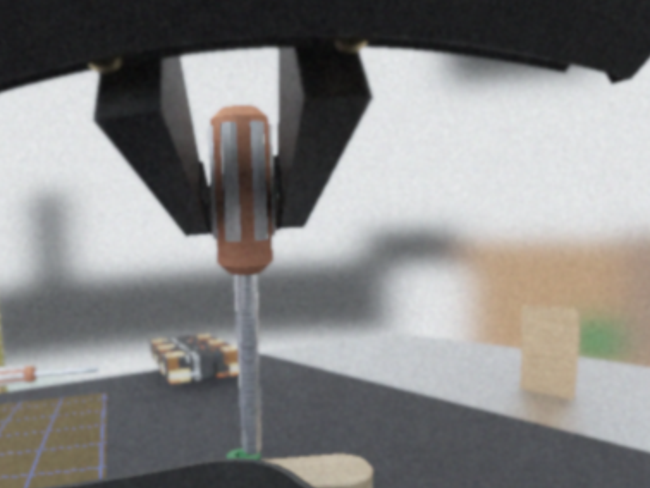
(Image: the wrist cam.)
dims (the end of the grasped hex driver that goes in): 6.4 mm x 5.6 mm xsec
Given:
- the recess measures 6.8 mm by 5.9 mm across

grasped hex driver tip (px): (251, 450)
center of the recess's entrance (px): (243, 454)
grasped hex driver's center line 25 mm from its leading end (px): (249, 383)
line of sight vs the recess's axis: 68 degrees
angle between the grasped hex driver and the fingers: 58 degrees
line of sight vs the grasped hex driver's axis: 56 degrees
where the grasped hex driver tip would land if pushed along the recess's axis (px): (252, 457)
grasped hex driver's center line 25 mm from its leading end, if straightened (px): (247, 377)
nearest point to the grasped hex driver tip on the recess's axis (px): (243, 447)
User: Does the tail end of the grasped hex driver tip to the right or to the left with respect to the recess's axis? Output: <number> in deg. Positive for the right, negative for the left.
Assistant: 1
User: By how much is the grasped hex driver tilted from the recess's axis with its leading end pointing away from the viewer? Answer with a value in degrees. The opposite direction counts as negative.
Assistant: 13
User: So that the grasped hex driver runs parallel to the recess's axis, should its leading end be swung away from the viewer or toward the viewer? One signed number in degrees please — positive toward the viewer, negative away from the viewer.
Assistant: 13
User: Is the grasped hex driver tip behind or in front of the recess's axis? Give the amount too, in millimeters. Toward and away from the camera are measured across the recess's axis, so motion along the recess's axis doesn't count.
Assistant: in front, 3.0 mm
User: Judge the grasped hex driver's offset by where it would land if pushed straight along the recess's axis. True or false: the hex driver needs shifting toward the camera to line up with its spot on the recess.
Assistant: False
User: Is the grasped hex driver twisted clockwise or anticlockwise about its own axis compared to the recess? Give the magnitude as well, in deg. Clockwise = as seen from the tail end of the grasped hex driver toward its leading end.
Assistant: Can't tell exactly from this view: probably between 29 degrees clockwise and 13 degrees anticlockwise. A closer look or another angle would help.
